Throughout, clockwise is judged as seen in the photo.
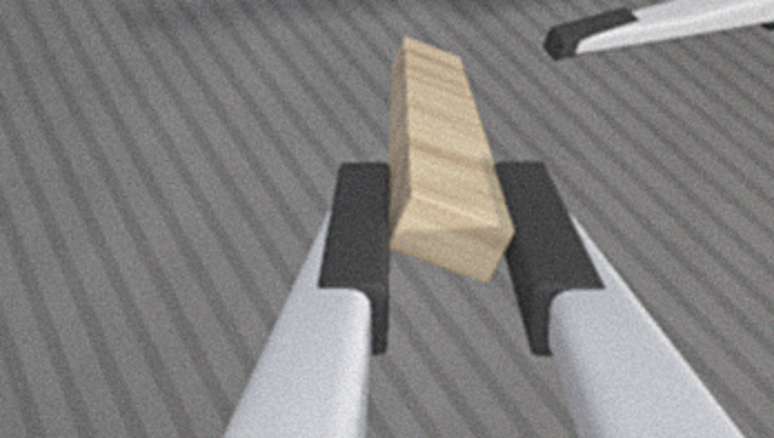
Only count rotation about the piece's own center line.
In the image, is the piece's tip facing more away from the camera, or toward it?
Away

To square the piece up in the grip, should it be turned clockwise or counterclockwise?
Counterclockwise
